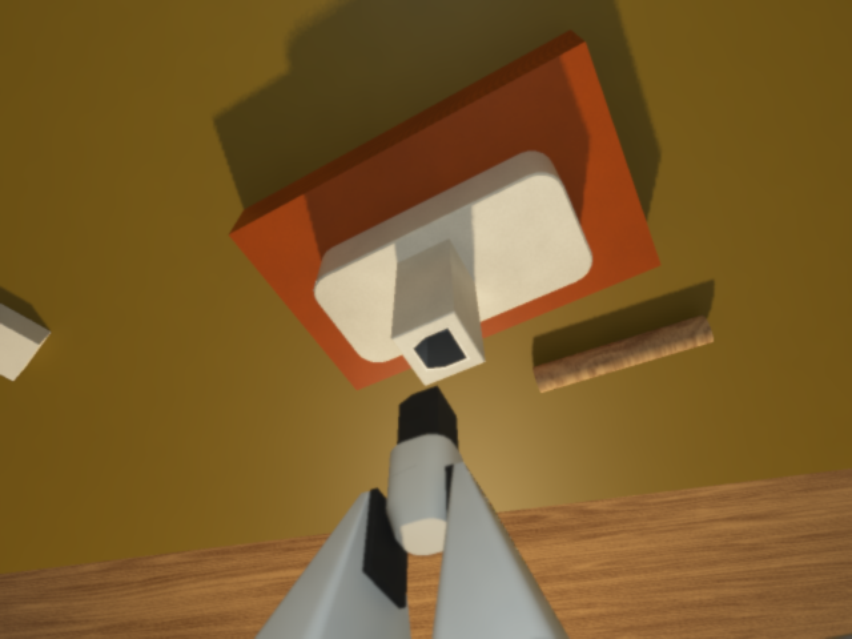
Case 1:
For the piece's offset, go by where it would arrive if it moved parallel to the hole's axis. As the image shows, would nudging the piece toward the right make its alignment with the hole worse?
No

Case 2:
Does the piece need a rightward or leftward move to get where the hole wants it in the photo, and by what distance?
Rightward, 3.7 mm

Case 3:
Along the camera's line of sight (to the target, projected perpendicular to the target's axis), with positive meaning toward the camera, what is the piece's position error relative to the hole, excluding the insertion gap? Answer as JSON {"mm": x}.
{"mm": -3.2}

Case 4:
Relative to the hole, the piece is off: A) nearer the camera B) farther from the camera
B

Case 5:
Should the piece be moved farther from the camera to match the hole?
No
